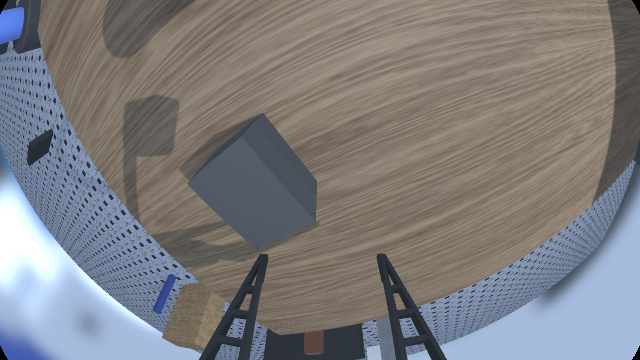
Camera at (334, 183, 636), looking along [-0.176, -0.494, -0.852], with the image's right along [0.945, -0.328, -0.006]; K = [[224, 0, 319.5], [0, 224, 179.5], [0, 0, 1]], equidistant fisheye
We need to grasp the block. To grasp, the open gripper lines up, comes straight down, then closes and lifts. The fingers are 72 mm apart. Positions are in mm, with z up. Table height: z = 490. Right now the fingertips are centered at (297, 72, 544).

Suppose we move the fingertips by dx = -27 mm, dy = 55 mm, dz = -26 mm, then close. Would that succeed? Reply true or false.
true

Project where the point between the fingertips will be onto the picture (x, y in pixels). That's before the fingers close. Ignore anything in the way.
(255, 179)
